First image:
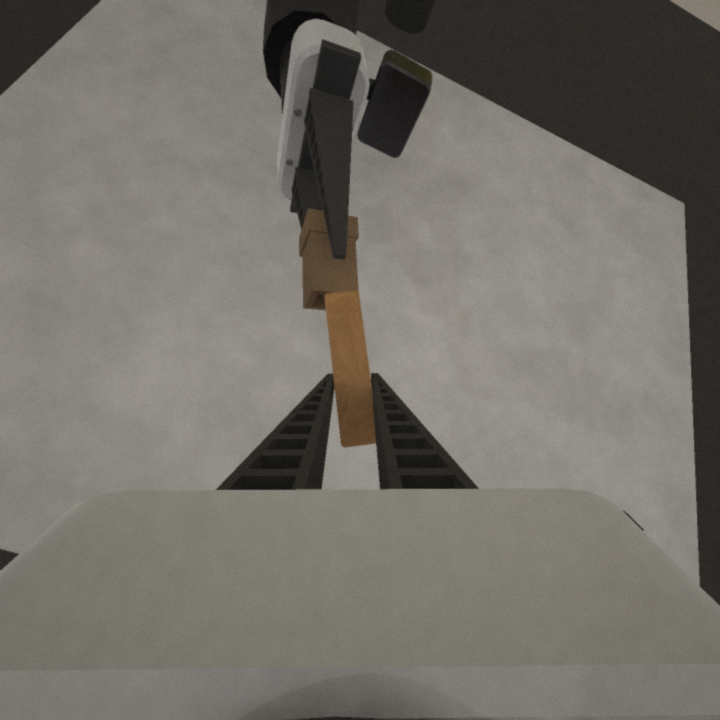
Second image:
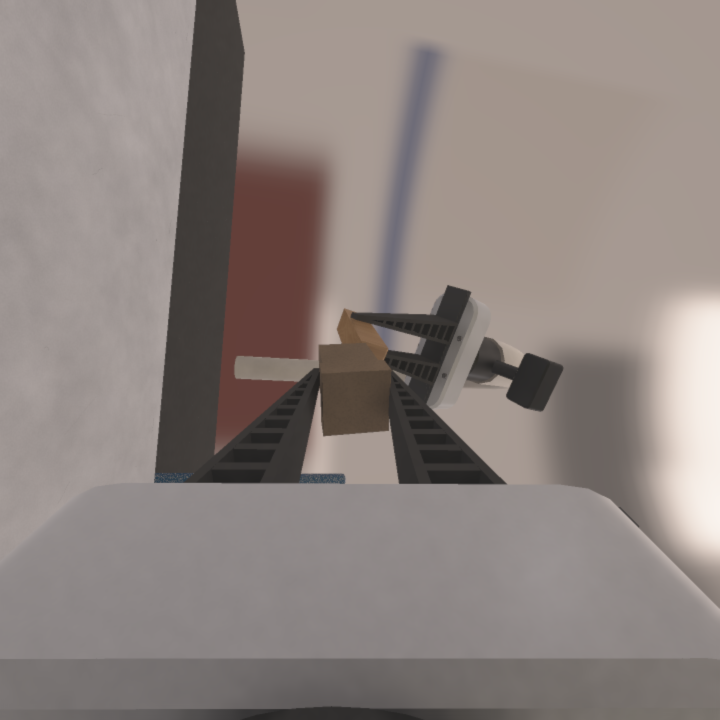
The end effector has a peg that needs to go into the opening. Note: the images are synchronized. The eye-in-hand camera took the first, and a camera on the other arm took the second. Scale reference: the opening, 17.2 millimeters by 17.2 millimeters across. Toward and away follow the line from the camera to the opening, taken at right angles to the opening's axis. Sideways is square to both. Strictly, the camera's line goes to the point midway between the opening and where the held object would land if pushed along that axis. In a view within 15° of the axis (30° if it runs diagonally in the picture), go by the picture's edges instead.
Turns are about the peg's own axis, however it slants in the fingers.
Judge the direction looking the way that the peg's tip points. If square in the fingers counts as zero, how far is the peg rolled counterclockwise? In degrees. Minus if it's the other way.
0
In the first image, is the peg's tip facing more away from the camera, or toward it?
Away
